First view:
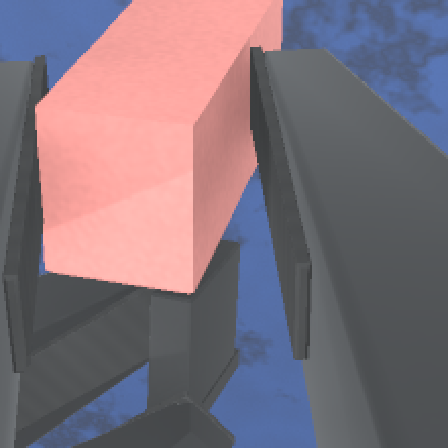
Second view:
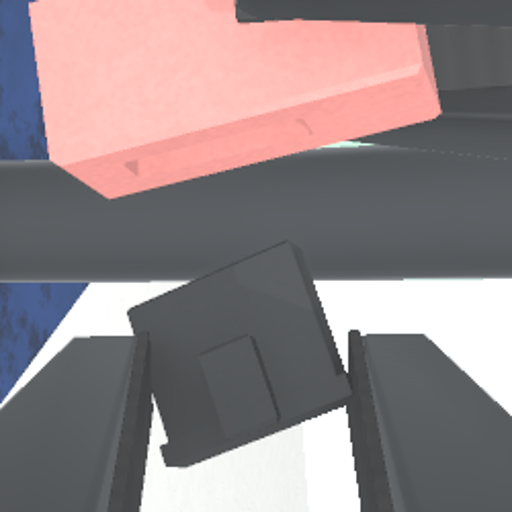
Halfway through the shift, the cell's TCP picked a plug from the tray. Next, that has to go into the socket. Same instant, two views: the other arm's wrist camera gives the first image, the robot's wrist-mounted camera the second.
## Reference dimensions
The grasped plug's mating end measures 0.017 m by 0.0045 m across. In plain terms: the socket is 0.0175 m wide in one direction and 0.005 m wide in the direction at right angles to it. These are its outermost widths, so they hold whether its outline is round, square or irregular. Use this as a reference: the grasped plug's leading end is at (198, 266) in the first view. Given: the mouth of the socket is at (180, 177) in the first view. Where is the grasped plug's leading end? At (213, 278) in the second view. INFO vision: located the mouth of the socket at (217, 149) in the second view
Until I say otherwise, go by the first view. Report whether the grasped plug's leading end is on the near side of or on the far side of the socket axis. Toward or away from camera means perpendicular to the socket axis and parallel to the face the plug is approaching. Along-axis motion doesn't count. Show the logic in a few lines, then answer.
The first view: leading end at (198, 266), socket at (180, 177)
The second view: leading end at (213, 278), socket at (217, 149)
Let g be the gap along the axis, d the offset away from the first view's camera, and s the offset to the right in the first view
s ≈ 1.7 mm
In the first view it looks 9.3 mm out along the axis: 0.88 g - 0.47 d = 9.3
In the second view it looks -2.3 mm across the axis (right is positive): -1.0 d - 0.03 s = -2.3
Solving: g = 11.8 mm, d = 2.2 mm
Answer: Far side

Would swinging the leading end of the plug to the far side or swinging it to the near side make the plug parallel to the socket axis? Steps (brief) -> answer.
Leading end at (198, 266)
10 mm back along its center line: (194, 353)
If it were straight, that would be at (198, 345)
The difference has a component of 9.3 px to the near side
At about 5.61 px/mm, that's 9.3 / 5.61 = 1.7 mm
Its rear end leans asin(1.7 / 10) = 10° that way, so its leading end points to the far side
Answer: Near side

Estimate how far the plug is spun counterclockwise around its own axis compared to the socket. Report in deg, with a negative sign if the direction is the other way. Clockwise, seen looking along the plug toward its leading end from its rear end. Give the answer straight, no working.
3

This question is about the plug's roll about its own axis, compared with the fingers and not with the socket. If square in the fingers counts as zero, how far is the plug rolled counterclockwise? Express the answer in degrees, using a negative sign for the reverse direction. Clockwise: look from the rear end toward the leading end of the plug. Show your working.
Across its leading end, its midline runs from (177, 262) to (218, 269)
Square in the fingers, that would run from (176, 265) to (219, 266)
So it's rolled about 20° counterclockwise
Answer: 20

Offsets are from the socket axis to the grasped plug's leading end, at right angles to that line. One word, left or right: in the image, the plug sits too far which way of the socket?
right

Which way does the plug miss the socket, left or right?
right
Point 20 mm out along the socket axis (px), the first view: (182, 344)
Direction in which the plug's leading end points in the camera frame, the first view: [0.03, -0.97, -0.26]
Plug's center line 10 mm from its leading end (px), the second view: (247, 378)
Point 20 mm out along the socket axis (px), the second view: (250, 357)
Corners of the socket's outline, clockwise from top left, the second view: (121, 163), (301, 117), (314, 134), (139, 178)
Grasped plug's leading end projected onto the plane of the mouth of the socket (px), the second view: (194, 158)
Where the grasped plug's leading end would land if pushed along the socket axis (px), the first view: (198, 166)
